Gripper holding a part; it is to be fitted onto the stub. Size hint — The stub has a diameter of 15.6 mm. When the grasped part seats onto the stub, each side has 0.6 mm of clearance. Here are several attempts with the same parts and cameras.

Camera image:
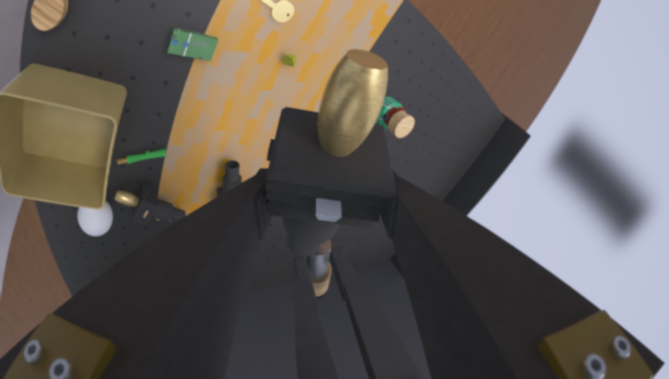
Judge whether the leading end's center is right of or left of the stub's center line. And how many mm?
left, 8.7 mm
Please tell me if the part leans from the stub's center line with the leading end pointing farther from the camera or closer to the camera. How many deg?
farther, 7°
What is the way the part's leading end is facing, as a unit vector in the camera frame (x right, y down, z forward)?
[-0.24, 0.58, 0.78]

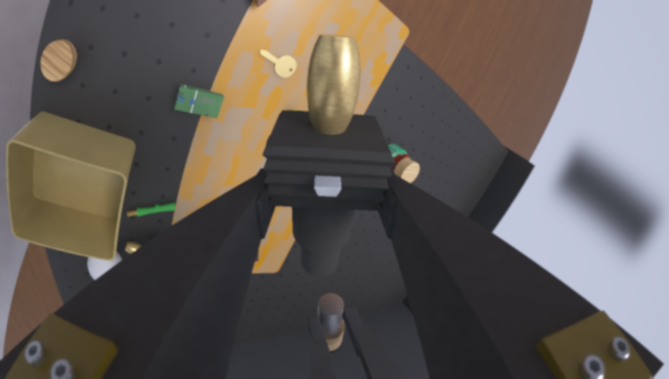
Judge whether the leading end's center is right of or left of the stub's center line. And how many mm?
left, 7.6 mm
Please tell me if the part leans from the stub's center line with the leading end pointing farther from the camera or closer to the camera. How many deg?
0°
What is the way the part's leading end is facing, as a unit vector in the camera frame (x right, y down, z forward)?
[-0.08, 0.79, 0.60]

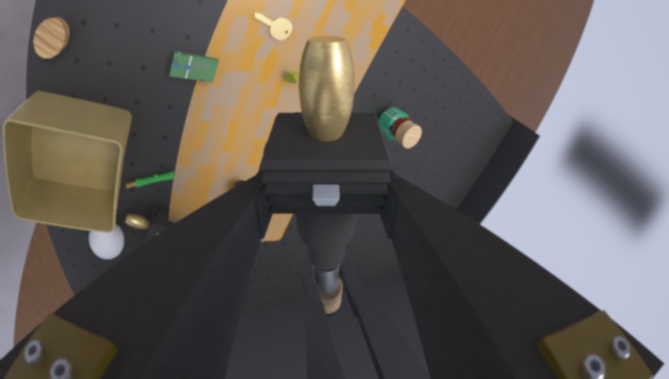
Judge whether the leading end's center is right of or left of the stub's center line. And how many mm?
0.0 mm
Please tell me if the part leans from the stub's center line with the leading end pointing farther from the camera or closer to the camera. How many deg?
0°
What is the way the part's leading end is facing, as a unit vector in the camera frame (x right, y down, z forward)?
[-0.02, 0.73, 0.69]

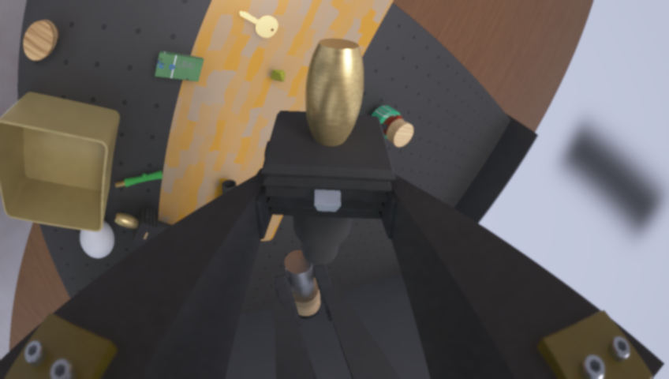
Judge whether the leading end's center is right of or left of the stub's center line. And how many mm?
right, 12.6 mm
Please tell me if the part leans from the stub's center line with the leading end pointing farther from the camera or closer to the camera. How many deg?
farther, 4°
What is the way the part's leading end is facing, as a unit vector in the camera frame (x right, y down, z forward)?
[-0.09, 0.68, 0.73]

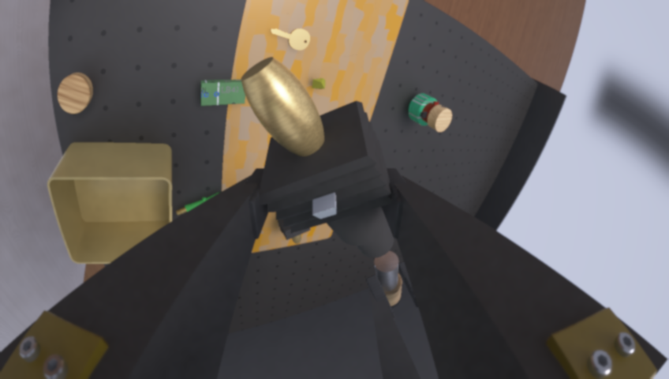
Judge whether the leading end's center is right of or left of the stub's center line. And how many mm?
left, 5.0 mm
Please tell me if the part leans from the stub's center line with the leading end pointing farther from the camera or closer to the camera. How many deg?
farther, 4°
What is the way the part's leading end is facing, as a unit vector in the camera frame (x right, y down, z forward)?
[0.42, 0.58, 0.69]
